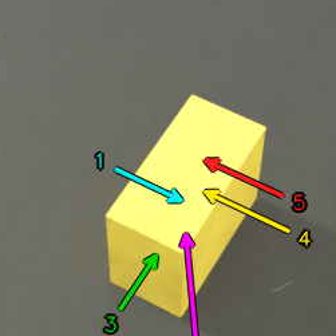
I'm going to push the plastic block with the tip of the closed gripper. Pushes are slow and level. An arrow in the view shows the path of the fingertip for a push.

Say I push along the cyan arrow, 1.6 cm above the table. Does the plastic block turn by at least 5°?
Yes
